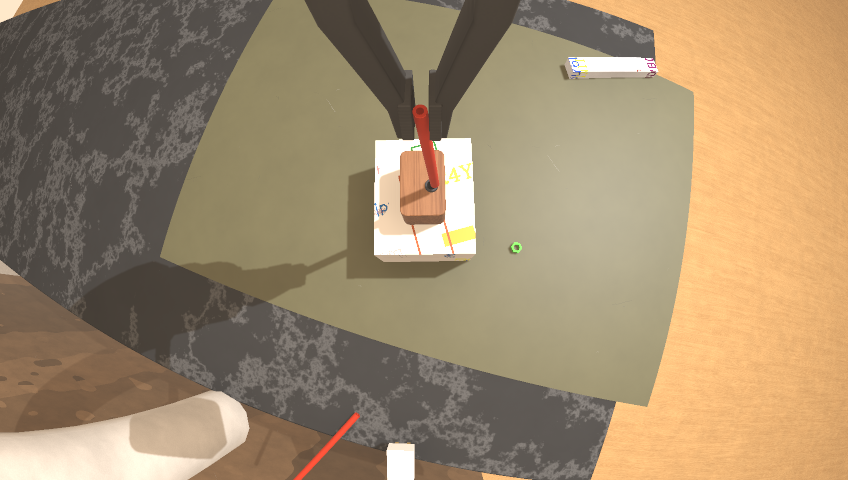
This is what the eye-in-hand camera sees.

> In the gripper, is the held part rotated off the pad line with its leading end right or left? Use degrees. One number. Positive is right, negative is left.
2
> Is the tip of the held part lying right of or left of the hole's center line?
right
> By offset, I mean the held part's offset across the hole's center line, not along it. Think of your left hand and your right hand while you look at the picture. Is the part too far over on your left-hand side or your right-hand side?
It's too far over on the right-hand side.
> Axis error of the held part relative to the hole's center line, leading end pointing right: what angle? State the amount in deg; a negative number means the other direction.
3
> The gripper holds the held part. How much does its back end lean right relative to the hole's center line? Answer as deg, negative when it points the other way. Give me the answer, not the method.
-3
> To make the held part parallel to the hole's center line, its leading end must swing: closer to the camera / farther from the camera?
closer
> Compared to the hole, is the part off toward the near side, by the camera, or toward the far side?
Toward the near side, 1.8 mm.
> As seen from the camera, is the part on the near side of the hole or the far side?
near
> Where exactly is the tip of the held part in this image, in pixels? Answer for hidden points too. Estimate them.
x=434, y=183
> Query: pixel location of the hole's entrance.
x=431, y=185
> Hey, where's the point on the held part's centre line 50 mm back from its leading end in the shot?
x=430, y=163
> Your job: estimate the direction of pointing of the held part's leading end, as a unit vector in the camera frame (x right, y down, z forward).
[0.08, 0.11, 0.99]
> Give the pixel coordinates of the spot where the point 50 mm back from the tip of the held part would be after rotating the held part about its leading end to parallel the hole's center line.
x=434, y=160
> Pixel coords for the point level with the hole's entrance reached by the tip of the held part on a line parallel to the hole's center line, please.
x=434, y=187
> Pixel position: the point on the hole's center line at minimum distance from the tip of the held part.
x=431, y=181
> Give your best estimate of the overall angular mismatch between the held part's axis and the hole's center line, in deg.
4°
